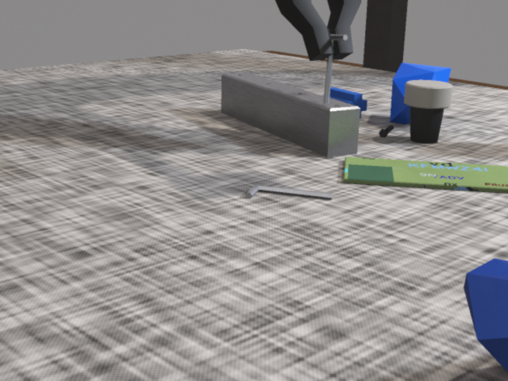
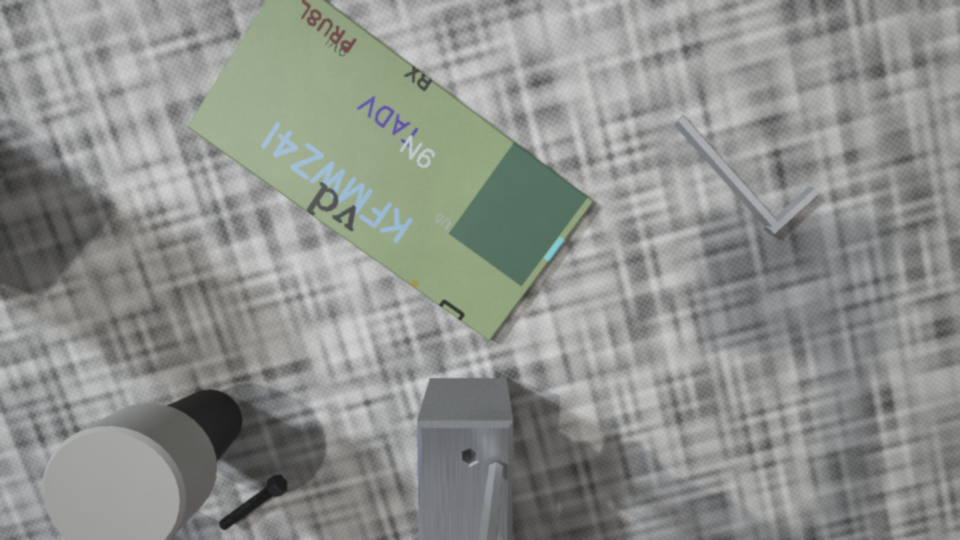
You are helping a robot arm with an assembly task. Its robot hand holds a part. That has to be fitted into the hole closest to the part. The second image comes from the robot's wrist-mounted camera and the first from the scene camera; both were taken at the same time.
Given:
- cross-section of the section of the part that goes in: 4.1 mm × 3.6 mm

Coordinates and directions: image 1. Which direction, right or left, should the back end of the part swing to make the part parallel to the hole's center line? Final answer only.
left
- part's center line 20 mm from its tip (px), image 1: x=328, y=74
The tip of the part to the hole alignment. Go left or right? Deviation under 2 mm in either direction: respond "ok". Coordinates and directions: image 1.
right
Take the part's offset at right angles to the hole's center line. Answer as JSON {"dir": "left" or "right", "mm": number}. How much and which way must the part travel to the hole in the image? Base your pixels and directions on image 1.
{"dir": "right", "mm": 7}
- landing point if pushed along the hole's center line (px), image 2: x=495, y=465
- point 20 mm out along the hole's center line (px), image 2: x=467, y=502
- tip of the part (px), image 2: x=496, y=468
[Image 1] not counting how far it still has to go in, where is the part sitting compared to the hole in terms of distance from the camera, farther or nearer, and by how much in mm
nearer, 2 mm
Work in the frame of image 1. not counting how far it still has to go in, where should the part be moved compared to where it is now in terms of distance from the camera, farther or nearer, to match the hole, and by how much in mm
farther, 2 mm
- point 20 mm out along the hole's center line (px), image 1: x=337, y=77
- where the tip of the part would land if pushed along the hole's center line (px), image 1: x=326, y=105
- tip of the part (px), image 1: x=326, y=103
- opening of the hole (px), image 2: x=469, y=457
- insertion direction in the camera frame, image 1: [-0.03, 0.96, 0.29]
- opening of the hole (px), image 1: x=336, y=105
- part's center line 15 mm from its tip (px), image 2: x=491, y=508
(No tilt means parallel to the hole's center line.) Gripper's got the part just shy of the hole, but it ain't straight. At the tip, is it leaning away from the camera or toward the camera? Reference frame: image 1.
Toward
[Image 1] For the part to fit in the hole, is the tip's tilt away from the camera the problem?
No
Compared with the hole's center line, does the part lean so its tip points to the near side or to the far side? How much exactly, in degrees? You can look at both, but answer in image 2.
6° to the near side
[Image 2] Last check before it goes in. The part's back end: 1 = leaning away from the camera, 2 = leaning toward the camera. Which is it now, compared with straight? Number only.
1
